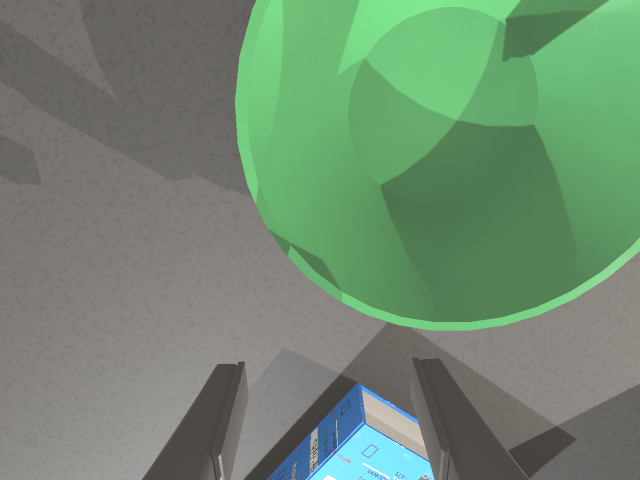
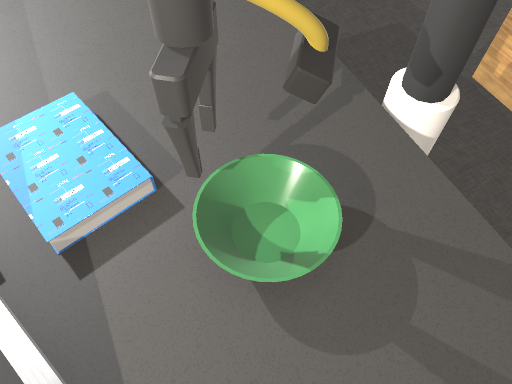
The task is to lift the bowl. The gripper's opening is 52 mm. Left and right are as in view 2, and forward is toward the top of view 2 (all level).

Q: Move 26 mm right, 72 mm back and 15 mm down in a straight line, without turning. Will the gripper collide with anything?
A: No
